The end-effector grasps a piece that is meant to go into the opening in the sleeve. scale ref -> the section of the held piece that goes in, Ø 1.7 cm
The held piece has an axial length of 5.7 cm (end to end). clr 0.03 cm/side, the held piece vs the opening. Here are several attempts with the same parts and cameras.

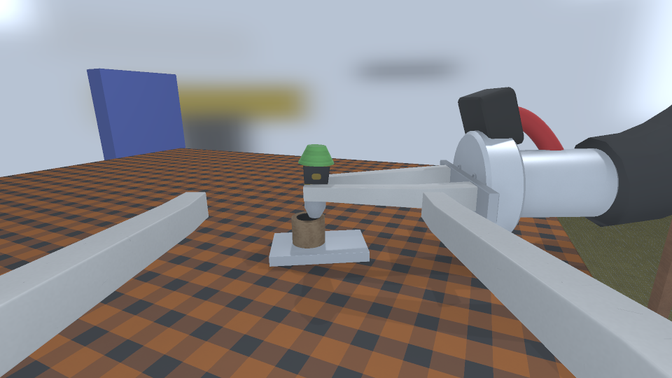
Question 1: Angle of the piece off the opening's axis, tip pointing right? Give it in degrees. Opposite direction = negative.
-2.8
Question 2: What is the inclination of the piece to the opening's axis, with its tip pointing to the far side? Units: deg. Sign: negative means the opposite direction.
1.0
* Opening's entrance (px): (308, 216)
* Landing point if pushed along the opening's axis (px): (314, 216)
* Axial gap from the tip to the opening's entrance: 0 mm

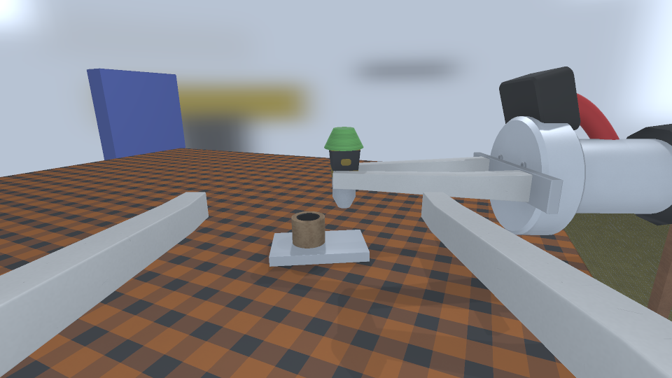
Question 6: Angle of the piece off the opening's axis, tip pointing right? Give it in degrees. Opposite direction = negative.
0.3
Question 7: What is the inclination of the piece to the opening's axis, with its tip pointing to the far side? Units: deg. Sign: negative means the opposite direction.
2.6
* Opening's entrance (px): (308, 216)
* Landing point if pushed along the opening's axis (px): (344, 225)
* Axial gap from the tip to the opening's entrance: 15 mm

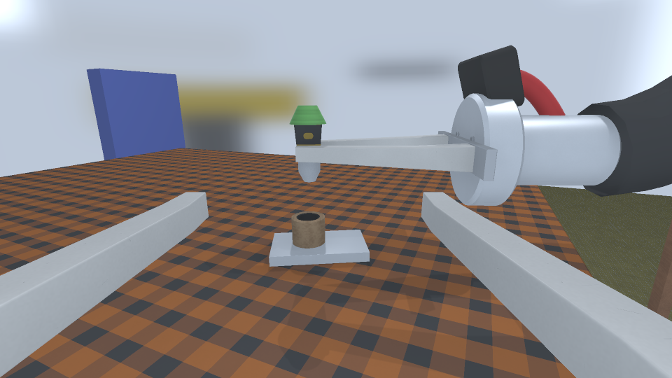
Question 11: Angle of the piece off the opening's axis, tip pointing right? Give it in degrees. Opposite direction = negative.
0.0
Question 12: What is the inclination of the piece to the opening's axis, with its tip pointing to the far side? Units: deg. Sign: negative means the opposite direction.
0.0
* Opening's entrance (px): (308, 216)
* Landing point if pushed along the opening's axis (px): (310, 216)
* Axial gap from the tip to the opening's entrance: 30 mm

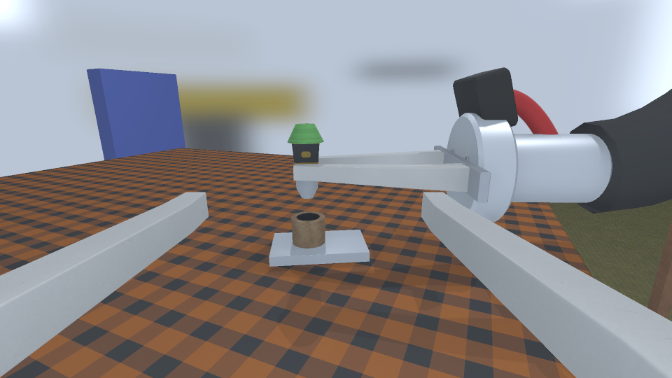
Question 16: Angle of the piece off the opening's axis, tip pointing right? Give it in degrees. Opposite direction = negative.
0.0
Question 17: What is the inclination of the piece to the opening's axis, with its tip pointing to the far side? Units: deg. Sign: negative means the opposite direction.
0.0
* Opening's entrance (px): (308, 216)
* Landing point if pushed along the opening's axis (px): (308, 216)
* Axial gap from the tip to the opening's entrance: 16 mm

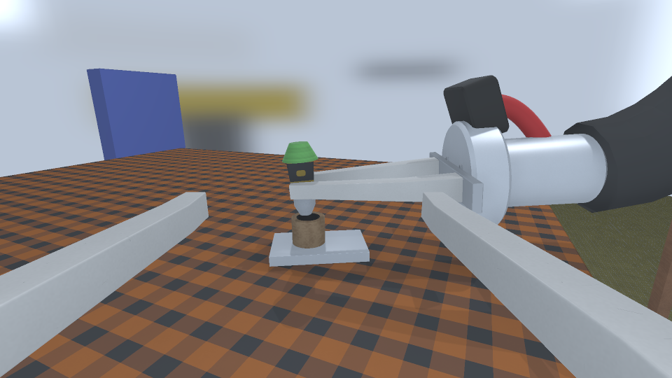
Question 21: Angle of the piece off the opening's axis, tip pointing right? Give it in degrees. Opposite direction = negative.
3.8
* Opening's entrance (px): (308, 216)
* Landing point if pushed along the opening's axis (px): (306, 217)
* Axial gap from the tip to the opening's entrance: 3 mm

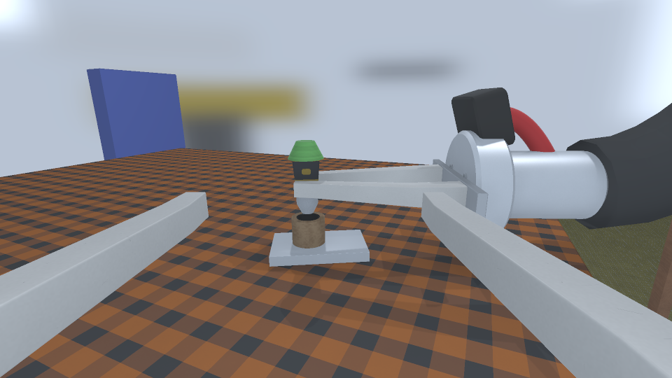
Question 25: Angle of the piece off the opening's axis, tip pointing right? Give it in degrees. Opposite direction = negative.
0.0
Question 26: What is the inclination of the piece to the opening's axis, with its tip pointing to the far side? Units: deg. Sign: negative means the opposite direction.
0.2
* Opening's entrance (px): (308, 216)
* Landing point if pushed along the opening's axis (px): (307, 216)
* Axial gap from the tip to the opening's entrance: 4 mm

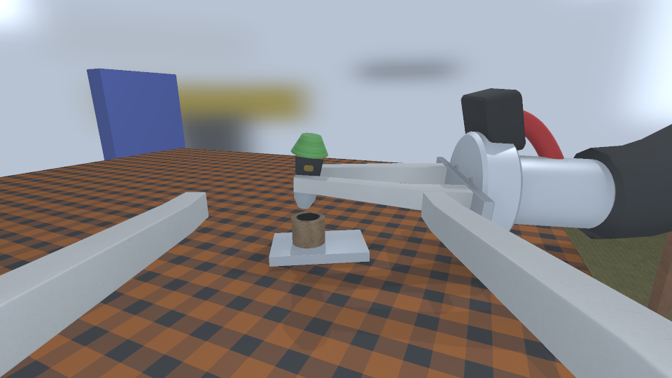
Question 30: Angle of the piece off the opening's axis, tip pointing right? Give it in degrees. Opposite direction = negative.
-7.5
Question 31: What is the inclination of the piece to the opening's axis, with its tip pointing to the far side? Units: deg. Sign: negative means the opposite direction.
7.2
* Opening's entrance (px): (308, 216)
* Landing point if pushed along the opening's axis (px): (304, 218)
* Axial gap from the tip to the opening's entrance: 10 mm

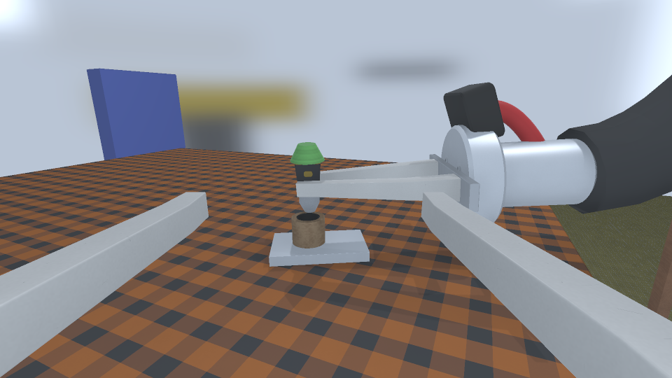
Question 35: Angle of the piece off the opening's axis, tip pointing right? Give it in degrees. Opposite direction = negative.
0.9
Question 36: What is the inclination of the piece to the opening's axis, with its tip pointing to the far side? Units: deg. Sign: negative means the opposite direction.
4.1
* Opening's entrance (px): (308, 216)
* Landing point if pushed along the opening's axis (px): (309, 211)
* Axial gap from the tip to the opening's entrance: 0 mm
